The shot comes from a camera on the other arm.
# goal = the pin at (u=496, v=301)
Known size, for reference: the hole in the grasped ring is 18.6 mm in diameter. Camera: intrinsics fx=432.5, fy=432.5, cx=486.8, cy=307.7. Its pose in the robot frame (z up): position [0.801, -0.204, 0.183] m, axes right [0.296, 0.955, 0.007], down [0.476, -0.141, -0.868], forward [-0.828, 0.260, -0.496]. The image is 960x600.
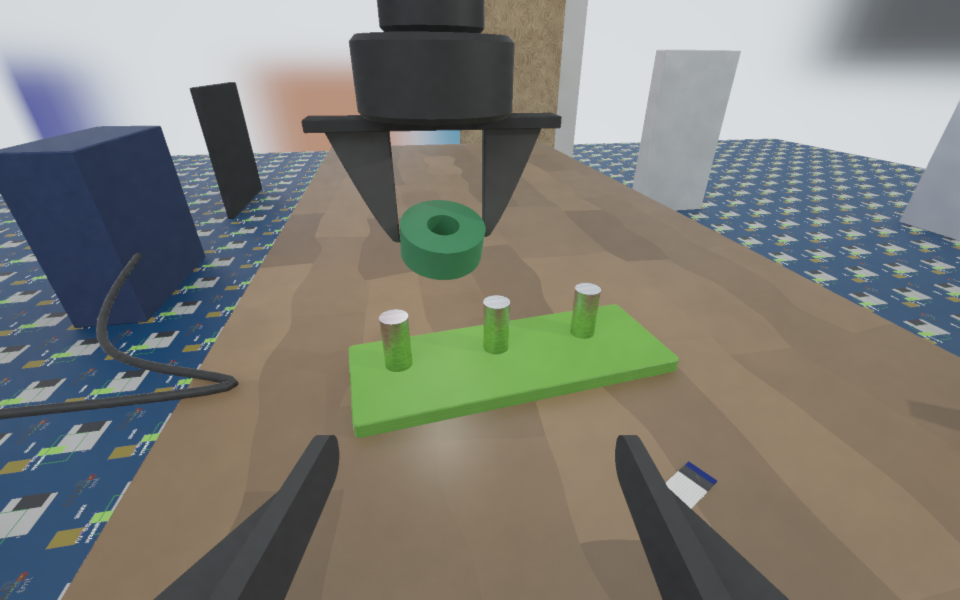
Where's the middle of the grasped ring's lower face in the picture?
(441, 252)
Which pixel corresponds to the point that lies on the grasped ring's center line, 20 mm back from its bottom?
(443, 225)
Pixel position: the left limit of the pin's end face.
(483, 302)
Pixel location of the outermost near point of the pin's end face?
(497, 308)
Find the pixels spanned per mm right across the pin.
1.5
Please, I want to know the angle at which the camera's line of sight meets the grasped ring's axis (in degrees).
49°
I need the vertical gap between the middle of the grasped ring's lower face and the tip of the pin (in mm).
36.7 mm
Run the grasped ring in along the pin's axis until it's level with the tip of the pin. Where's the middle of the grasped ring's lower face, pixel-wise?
(443, 305)
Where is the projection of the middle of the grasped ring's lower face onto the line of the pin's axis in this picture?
(497, 249)
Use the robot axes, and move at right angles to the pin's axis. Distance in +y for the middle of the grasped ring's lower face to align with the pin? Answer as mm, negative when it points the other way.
34.2
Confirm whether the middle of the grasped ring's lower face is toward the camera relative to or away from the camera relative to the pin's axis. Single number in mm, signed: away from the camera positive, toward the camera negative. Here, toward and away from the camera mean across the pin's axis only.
-3.5
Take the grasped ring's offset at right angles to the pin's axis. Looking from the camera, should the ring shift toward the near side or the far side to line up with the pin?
Far side
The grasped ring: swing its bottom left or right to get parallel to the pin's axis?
Right
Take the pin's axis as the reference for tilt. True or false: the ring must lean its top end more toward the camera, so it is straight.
False
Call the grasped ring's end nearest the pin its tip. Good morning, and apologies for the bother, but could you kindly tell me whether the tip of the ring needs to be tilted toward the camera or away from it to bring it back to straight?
Toward
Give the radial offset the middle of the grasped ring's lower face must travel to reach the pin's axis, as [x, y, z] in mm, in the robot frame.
[5.5, 34.2, 0.0]
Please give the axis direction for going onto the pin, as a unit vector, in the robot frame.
[0.00, 0.00, -1.00]
